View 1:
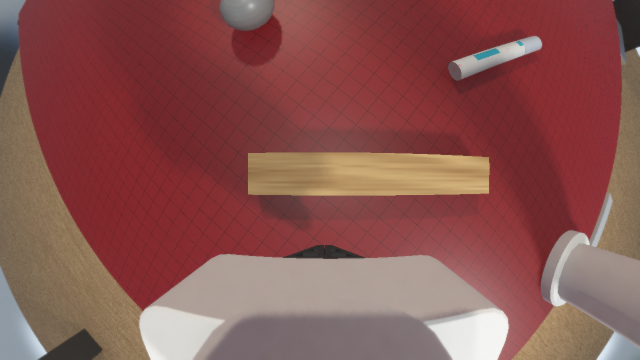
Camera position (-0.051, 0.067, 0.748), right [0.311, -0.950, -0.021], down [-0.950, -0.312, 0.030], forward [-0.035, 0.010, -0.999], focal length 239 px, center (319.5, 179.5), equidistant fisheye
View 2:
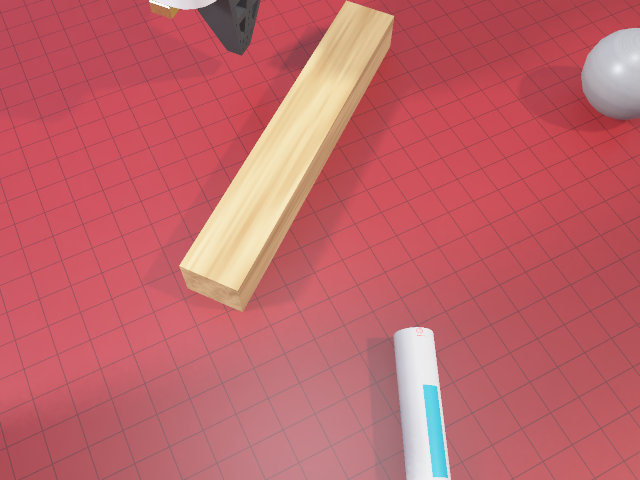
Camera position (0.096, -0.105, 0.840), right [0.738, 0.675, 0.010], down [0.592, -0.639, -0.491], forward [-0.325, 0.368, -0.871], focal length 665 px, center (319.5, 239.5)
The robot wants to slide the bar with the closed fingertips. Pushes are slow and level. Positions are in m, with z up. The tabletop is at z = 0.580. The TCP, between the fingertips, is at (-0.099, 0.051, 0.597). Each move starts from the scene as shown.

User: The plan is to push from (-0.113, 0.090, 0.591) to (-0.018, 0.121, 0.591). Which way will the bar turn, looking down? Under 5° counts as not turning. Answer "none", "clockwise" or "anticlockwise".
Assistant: clockwise

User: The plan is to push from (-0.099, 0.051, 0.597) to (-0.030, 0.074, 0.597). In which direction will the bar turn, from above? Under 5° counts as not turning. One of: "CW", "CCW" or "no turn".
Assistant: CW

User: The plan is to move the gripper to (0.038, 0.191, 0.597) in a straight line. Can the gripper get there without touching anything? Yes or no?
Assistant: No
